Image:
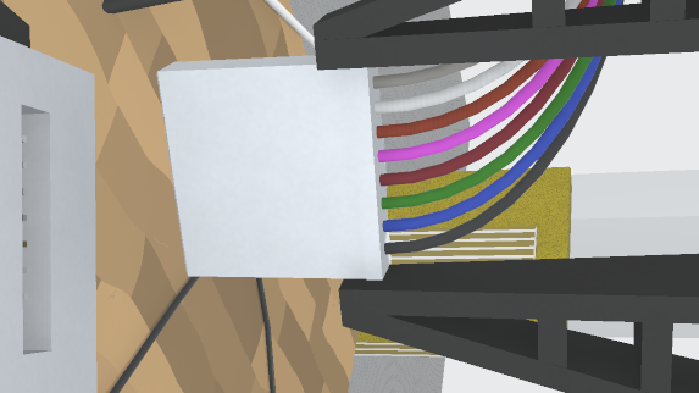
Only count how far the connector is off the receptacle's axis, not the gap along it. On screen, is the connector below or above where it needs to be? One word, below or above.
above
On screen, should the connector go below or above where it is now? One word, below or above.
below
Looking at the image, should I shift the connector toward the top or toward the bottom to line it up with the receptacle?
Shift it toward the bottom of the image.
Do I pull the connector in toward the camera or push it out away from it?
Pull it in toward the camera, 19.0 mm.
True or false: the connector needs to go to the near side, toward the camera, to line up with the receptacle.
True
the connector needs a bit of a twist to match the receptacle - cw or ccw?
cw
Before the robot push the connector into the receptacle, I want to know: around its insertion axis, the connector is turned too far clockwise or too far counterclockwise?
Too far counterclockwise
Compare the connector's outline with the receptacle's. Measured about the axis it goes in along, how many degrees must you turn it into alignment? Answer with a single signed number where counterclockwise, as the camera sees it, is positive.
-23 degrees
